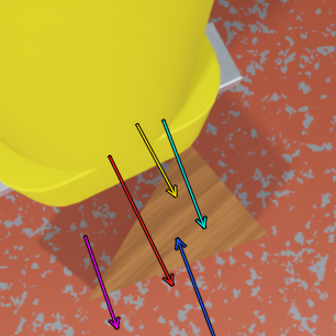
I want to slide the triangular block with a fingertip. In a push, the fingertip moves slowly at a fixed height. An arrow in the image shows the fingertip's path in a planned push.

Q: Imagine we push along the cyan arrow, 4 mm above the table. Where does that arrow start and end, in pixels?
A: From (163, 120) to (204, 227)

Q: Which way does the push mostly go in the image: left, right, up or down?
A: down

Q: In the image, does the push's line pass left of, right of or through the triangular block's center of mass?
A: Right of it

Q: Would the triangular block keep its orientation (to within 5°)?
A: No
